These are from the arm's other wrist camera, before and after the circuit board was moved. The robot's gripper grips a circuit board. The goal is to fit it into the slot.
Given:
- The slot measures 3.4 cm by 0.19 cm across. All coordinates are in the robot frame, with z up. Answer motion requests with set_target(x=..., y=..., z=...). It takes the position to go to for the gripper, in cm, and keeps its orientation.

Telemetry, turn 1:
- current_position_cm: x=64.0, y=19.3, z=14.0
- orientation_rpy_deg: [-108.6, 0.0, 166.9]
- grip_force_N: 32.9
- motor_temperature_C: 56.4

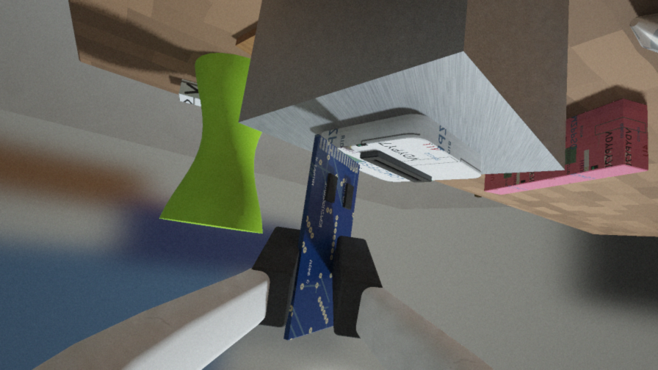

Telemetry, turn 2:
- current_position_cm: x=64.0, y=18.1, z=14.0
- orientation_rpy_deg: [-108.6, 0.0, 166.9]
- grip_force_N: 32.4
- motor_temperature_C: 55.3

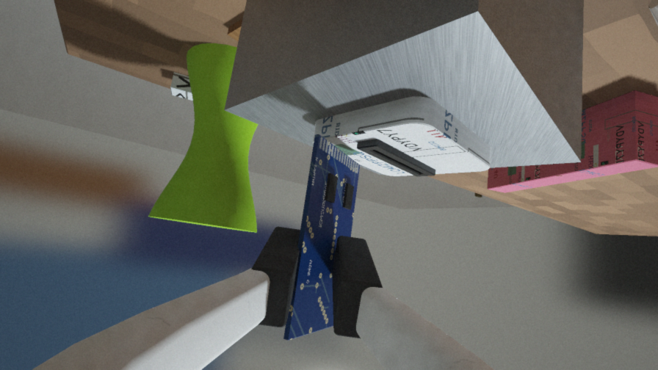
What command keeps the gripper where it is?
set_target(x=64.0, y=18.1, z=14.0)
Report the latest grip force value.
32.4 N
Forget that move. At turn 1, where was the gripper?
x=64.0, y=19.3, z=14.0
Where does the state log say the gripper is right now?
x=64.0, y=18.1, z=14.0
